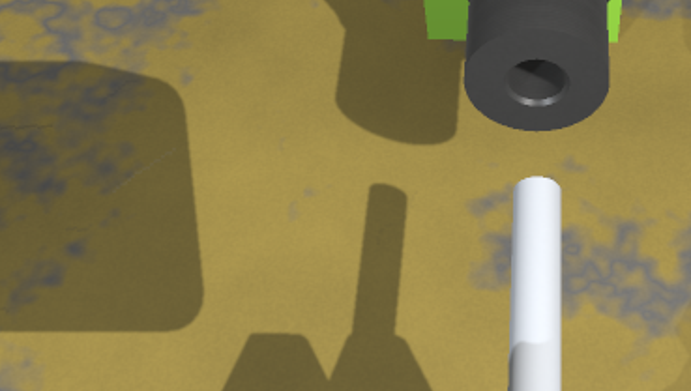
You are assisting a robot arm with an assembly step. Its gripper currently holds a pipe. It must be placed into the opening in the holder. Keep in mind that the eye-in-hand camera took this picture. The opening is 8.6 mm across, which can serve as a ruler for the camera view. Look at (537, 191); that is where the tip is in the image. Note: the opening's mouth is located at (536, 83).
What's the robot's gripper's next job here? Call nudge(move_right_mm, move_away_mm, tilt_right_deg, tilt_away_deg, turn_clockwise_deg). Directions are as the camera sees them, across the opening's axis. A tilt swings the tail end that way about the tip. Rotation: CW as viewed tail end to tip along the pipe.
nudge(-0.3, 0.0, 0, 0, 0)
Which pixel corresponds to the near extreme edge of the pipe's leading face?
(537, 176)
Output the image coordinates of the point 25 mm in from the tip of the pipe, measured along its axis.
(535, 352)
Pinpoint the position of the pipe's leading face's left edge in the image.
(513, 191)
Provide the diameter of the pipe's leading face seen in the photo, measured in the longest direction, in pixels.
47 px
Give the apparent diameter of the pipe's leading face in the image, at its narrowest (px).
28 px
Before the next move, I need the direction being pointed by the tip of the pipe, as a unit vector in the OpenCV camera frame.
[0.01, -0.86, 0.51]
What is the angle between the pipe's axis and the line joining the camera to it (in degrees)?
53 deg
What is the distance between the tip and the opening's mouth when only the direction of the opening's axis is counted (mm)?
19.9 mm
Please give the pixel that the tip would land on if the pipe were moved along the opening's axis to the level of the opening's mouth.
(538, 83)
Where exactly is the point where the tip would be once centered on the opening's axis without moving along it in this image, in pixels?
(535, 191)
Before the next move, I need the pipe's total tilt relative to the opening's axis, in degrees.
0 deg
